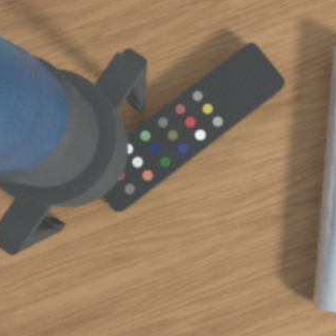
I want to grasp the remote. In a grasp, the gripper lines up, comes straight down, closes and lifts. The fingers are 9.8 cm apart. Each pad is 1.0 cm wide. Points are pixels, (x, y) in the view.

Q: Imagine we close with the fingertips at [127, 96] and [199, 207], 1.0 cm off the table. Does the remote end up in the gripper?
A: Yes
